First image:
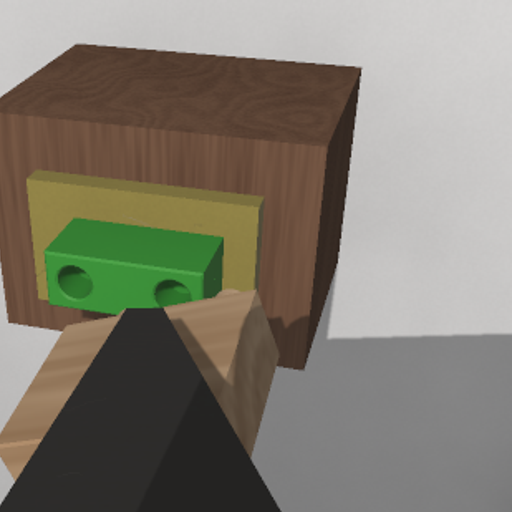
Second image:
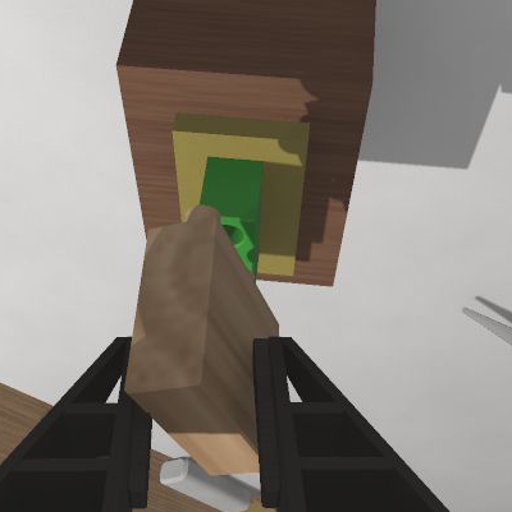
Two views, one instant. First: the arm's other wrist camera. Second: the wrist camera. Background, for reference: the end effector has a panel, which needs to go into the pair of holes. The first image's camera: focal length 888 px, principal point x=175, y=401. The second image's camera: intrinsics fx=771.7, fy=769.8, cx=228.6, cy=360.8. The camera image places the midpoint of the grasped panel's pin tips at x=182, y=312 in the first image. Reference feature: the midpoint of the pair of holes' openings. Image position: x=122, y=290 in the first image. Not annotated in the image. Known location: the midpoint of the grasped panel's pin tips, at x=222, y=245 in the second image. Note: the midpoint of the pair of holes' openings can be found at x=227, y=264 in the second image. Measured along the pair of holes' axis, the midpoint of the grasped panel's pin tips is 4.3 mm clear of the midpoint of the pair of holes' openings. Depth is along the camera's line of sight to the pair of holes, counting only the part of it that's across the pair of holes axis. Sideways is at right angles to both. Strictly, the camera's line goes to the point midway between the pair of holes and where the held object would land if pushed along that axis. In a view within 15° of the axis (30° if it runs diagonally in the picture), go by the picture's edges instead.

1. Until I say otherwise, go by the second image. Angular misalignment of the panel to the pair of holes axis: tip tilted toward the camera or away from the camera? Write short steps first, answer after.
Tip at x=222, y=245
30 mm back along its center line: x=209, y=395
If it were straight, that would be at x=199, y=397
The difference has a component of 3.3 px toward the camera
At about 2.65 px/mm, that's 3.3 / 2.65 = 1.2 mm
Its back end leans asin(1.2 / 30) = 2° that way, so its tip points away from the camera
Final answer: away

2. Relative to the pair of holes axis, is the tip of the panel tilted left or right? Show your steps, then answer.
Tip at x=222, y=245
30 mm back along its center line: x=209, y=395
If it were straight, that would be at x=199, y=397
The difference has a component of 9.3 px right
At about 6.33 px/mm, that's 9.3 / 6.33 = 1.5 mm
Its back end leans asin(1.5 / 30) = 3° that way, so its tip points left
Final answer: left

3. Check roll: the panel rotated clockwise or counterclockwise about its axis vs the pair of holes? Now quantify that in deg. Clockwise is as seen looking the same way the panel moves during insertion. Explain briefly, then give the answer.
Across its tip, its midline runs from x=207, y=247 to x=237, y=242
Matched to the pair of holes, that would run from x=206, y=244 to x=238, y=245
So it's rolled about 20° counterclockwise
Final answer: 20° counterclockwise

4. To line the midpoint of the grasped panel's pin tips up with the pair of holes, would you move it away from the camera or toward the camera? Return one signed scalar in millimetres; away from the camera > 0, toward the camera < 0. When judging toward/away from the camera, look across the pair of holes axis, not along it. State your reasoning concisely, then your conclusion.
The second image: tip at x=222, y=245, pair of holes at x=227, y=264
The first image: tip at x=182, y=312, pair of holes at x=122, y=290
Let g be the gap along the axis, d the offset away from the second image's camera, and s the offset to the right in the second image
s ≈ -1.4 mm
In the second image it looks -3.1 mm out along the axis: 0.82 g + 0.57 d = -3.1
In the first image it looks 9.8 mm across the axis (right is positive): -0.9 d + 0.44 s = 9.8
Solving: g = 4.3 mm, d = -11.6 mm
Final answer: +11.6

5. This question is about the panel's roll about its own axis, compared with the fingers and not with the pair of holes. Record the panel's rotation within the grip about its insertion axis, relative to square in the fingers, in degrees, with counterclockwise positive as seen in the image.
+22°
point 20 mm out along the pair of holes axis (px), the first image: x=78, y=353
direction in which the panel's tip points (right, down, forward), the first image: [0.25, -0.62, 0.75]
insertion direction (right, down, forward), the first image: [0.28, -0.57, 0.77]
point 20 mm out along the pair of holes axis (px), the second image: x=214, y=354
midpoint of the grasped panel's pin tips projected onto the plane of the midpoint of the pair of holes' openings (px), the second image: x=225, y=226
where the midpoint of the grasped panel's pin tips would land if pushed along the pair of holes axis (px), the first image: x=189, y=299

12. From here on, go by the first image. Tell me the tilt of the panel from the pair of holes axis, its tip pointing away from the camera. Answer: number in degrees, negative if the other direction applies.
-2

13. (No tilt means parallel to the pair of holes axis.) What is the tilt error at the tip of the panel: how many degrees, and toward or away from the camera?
2° toward the camera
